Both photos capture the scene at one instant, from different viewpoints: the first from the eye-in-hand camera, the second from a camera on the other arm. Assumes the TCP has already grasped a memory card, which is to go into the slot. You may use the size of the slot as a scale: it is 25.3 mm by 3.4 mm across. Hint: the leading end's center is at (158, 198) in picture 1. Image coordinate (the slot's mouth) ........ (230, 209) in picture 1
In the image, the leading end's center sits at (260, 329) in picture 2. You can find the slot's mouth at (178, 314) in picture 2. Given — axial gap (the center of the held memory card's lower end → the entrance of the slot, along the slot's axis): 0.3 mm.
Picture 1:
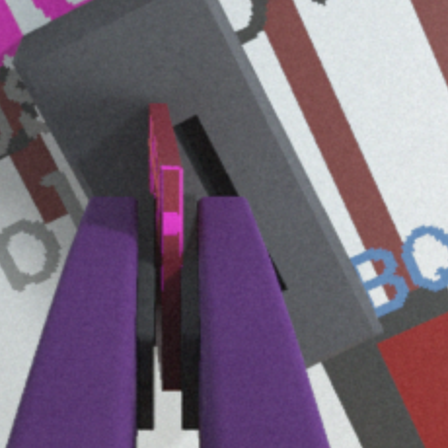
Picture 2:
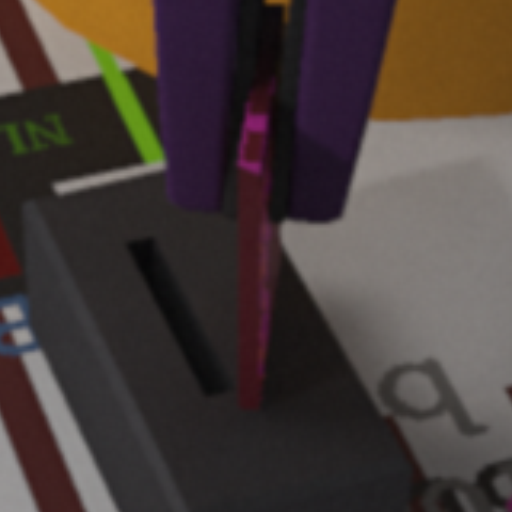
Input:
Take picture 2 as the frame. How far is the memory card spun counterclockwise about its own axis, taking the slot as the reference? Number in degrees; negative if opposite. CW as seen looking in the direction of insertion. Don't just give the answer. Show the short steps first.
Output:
Across its leading end, its midline runs from (250, 328) to (270, 329)
Matched to the slot, that would run from (251, 331) to (269, 326)
So it's rolled about 27° clockwise
Answer: -27
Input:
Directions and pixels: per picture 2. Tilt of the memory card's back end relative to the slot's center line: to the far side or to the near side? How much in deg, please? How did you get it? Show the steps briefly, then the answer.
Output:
Leading end at (260, 329)
30 mm back along its center line: (263, 97)
If it were straight, that would be at (272, 95)
The difference has a component of 2.4 px to the near side
At about 6.66 px/mm, that's 2.4 / 6.66 = 0.4 mm
Its back end leans asin(0.4 / 30) = 1° that way, so its leading end points to the far side
Answer: Near side, 1°
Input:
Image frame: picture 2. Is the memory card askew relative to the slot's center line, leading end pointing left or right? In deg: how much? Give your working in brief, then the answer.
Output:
Leading end at (260, 329)
30 mm back along its center line: (263, 97)
If it were straight, that would be at (272, 95)
The difference has a component of 8.9 px left
At about 10.45 px/mm, that's 8.9 / 10.45 = 0.9 mm
Its back end leans asin(0.9 / 30) = 2° that way, so its leading end points right
Answer: Right, 2°
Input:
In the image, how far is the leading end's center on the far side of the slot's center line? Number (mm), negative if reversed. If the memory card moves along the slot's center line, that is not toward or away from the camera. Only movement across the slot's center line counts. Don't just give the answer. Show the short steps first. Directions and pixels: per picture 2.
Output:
Picture 2: leading end at (260, 329), slot at (178, 314)
Picture 1: leading end at (158, 198), slot at (230, 209)
Let g be the gap along the axis, d the offset away from picture 2's camera, and s the offset to the right in picture 2
s ≈ 8.8 mm
In picture 2 it looks -1.5 mm out along the axis: 0.74 g + 0.68 d - 0.02 s = -1.5
In picture 1 it looks -3.2 mm out along the axis: 0.29 g + 0.95 d - 0.12 s = -3.2
Solving: g = 0.4 mm, d = -2.4 mm
Answer: -2.4
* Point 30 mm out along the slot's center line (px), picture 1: (249, 292)
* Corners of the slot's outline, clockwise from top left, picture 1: (171, 126), (196, 114), (288, 289), (263, 301)
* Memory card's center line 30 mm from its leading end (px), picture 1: (170, 276)
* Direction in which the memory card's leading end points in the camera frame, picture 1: [-0.05, -0.28, 0.96]
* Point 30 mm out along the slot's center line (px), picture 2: (181, 80)
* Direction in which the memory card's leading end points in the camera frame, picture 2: [0.03, 0.57, 0.82]
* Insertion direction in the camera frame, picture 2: [0.00, 0.58, 0.82]
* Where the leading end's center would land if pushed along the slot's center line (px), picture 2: (260, 331)
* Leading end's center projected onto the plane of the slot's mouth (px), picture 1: (158, 198)
